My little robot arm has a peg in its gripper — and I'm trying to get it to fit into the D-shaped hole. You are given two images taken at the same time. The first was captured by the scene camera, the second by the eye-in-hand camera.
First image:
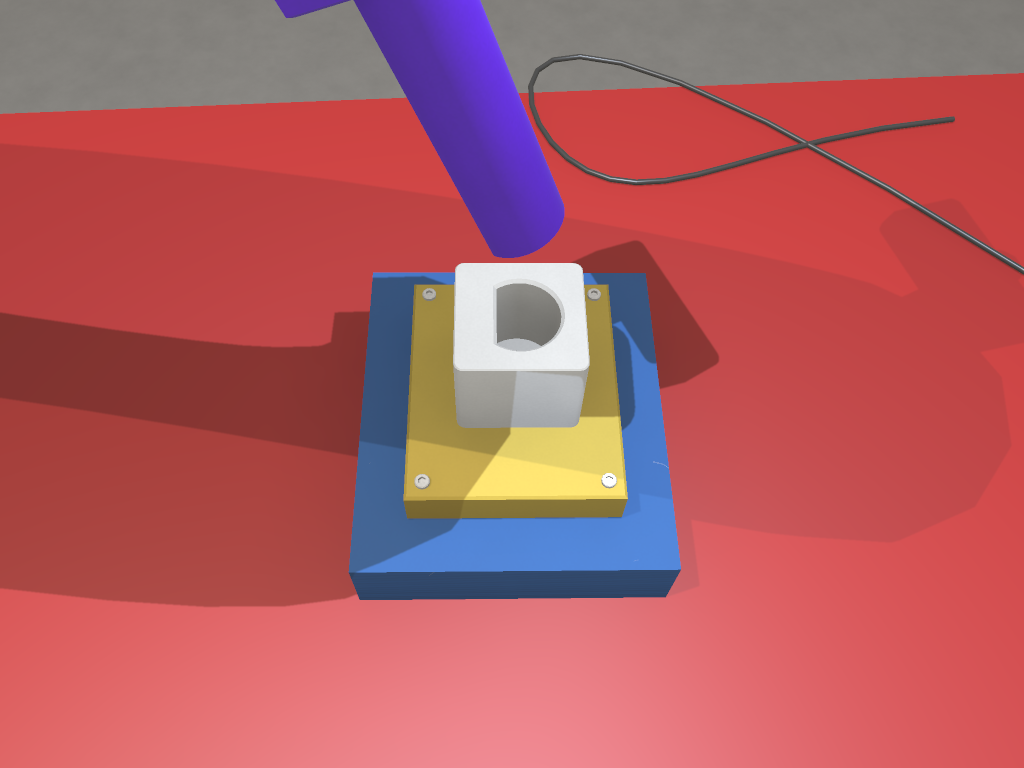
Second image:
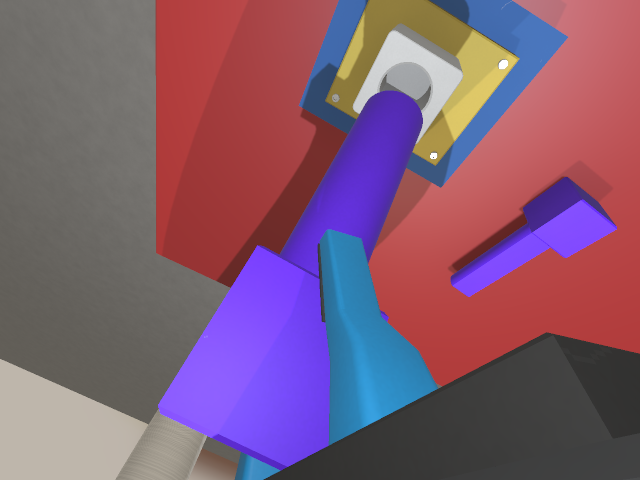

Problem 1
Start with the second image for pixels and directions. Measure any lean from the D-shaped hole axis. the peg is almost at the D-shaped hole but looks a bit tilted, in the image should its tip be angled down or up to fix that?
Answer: its tip should be angled down.

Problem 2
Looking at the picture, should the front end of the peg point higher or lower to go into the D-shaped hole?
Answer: lower

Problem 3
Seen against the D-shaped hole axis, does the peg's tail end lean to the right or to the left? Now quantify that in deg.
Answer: Left, 8.4 deg
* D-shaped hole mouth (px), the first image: (520, 314)
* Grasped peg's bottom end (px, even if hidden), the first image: (520, 223)
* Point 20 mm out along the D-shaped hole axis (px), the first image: (522, 271)
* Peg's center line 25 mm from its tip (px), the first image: (487, 155)
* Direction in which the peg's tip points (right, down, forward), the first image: [0.32, 0.49, 0.81]
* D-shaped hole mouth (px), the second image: (404, 93)
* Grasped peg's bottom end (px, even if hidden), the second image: (392, 118)
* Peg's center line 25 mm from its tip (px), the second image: (372, 159)
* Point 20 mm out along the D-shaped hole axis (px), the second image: (400, 104)
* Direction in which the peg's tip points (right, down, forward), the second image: [0.38, -0.78, 0.49]
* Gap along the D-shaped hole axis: 38.3 mm
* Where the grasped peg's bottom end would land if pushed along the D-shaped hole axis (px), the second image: (400, 93)
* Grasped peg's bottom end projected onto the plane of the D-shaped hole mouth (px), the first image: (516, 310)

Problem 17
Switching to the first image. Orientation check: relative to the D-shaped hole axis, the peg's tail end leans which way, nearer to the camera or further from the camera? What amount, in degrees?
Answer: Nearer, 1.0 deg

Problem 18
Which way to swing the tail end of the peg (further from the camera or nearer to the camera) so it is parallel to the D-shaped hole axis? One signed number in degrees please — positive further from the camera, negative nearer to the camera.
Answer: +1.0
